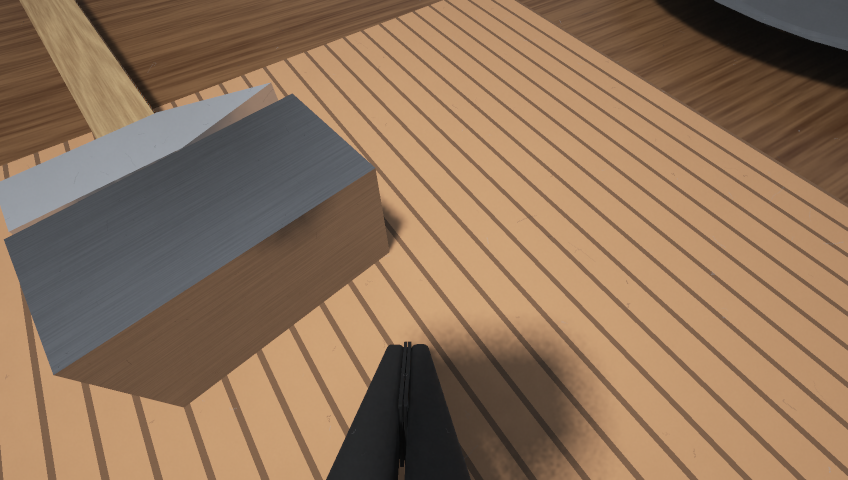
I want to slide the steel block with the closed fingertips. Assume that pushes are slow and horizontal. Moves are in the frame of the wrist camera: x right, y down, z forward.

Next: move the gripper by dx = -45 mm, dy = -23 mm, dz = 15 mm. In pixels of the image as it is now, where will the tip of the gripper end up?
(280, 285)

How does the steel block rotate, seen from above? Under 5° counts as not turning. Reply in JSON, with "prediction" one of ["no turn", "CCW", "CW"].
{"prediction": "no turn"}
